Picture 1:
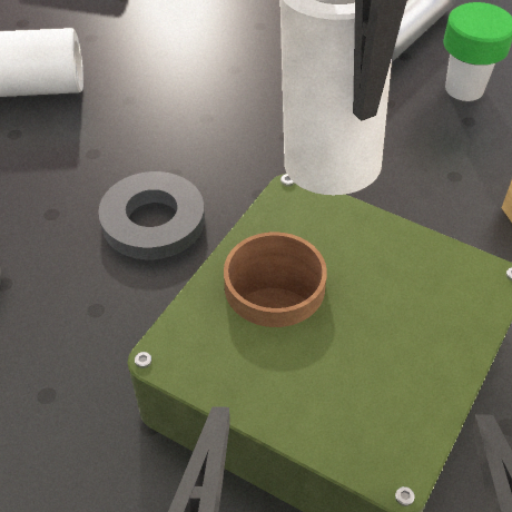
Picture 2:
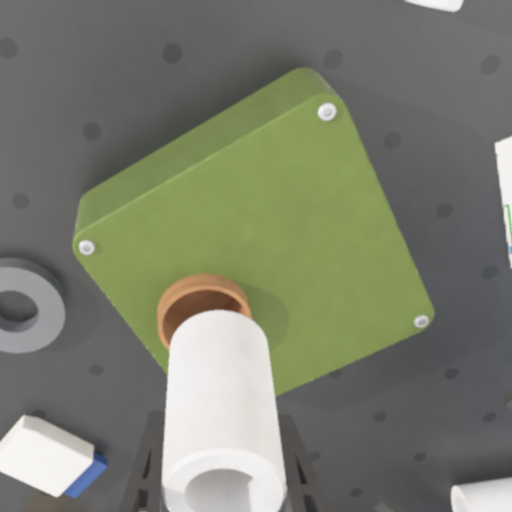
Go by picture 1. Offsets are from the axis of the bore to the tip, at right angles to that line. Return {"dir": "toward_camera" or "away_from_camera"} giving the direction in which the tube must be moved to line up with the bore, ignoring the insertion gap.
{"dir": "toward_camera"}
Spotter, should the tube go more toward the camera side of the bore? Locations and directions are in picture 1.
Yes
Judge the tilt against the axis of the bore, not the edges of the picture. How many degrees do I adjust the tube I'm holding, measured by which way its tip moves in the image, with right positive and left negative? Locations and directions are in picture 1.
-3°
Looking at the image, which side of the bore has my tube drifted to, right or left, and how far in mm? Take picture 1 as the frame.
Right, 14.4 mm
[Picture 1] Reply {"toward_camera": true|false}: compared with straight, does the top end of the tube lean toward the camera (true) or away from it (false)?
{"toward_camera": false}
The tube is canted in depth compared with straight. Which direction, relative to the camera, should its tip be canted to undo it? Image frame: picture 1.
Away from the camera
